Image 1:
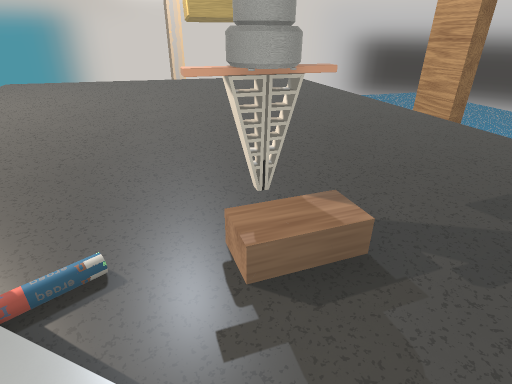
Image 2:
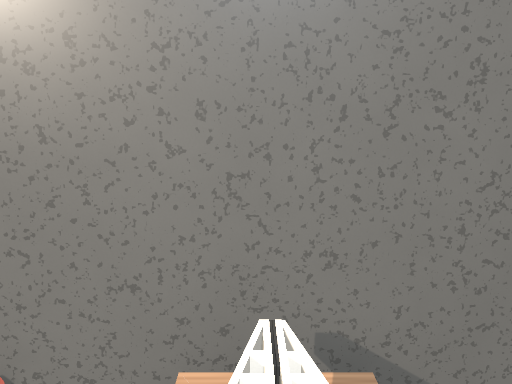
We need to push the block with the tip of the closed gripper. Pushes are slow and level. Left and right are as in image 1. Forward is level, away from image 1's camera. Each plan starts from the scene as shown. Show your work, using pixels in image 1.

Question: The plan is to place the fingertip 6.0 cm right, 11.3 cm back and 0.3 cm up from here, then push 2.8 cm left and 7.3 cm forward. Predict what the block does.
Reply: Center of mass: (296, 231)
Path: (357, 260) to (300, 205)
Looking along the push, its line passes 1.2 cm right of the center of mass.
Pushing on the right turns it counterclockwise.
Answer: It slides, and turns counterclockwise by about 30° (seen from above).

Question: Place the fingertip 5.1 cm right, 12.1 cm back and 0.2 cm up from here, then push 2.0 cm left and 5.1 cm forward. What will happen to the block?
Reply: Center of mass: (296, 231)
Path: (346, 271) to (302, 226)
The line of the push goes through the center of mass.
That leaves almost no lever to turn it.
Answer: It slides along with almost no turn.

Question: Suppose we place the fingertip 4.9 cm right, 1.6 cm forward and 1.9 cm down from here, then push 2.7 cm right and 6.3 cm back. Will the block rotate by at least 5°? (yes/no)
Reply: Center of mass: (296, 231)
Path: (308, 198) to (351, 233)
Looking along the push, its line passes 5.1 cm left of the center of mass.
Pushing on the left turns it clockwise.
Answer: yes

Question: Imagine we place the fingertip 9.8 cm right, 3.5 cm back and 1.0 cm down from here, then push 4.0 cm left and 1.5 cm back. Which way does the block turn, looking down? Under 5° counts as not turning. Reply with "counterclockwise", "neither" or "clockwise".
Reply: Center of mass: (296, 231)
Path: (372, 216) to (330, 225)
The line of the push goes through the center of mass.
That leaves almost no lever to turn it.
Answer: neither

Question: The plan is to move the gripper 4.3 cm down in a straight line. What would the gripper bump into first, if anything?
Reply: Path of the gripper's tip: (261, 187) to (260, 225)
Height above the table: 2.5 cm to -1.7 cm
After 2.6 cm, a finger hits the table at (263, 213).
Answer: The table
